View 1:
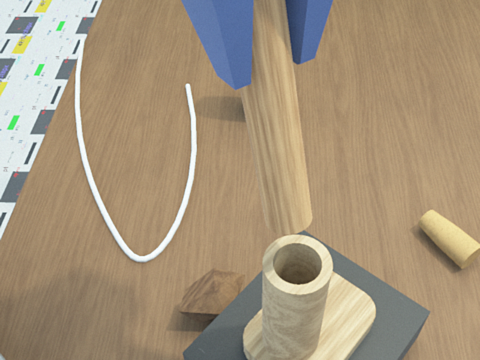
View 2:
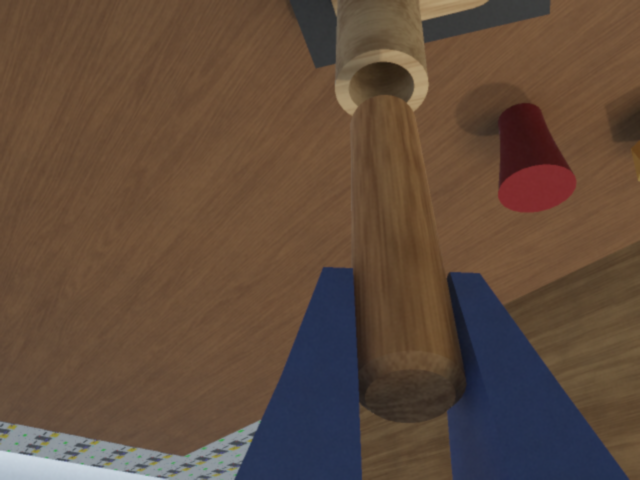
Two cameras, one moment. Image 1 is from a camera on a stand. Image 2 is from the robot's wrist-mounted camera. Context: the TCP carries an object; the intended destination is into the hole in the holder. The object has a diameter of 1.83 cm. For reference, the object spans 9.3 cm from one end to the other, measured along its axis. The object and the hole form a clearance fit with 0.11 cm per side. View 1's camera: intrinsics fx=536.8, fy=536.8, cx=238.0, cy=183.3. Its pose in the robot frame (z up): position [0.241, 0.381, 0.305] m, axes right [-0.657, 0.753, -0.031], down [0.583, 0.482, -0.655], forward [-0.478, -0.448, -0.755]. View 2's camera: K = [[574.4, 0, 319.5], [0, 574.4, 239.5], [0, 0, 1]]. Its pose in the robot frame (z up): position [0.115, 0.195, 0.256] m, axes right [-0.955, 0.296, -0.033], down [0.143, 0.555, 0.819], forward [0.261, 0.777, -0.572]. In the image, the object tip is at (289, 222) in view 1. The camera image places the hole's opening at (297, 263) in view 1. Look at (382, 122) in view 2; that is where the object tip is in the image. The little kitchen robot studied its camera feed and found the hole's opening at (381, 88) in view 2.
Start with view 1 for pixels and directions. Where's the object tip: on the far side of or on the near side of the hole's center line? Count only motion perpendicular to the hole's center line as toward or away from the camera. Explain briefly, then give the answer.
View 1: tip at (289, 222), hole at (297, 263)
View 2: tip at (382, 122), hole at (381, 88)
Let g be the gap along the axis, d the offset away from view 1's camera, and s the offset to the right in view 1
s ≈ -4.6 mm
In view 1 it looks 15.3 mm out along the axis: 0.54 g + 0.84 d + 0.02 s = 15.3
In view 2 it looks 9.2 mm out along the axis: 0.65 g - 0.53 d + 0.55 s = 9.2
Solving: g = 21.6 mm, d = 4.4 mm
Answer: Far side
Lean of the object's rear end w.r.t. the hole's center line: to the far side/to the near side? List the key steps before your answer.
Tip at (289, 222)
50 mm back along its center line: (271, 111)
If it were straight, that would be at (295, 130)
The difference has a component of 21.0 px to the far side
At about 2.05 px/mm, that's 21.0 / 2.05 = 10.2 mm
Its rear end leans asin(10.2 / 50) = 12° that way, so its tip points to the near side
Answer: Far side
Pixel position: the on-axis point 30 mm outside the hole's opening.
(301, 219)
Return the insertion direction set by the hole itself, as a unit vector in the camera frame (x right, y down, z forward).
[0.03, 0.65, 0.76]
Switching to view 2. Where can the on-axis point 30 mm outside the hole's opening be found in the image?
(384, 159)
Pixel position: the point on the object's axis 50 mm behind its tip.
(393, 231)
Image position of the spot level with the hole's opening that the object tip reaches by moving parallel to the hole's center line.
(380, 72)
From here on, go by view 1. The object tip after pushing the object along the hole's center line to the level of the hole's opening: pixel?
(287, 253)
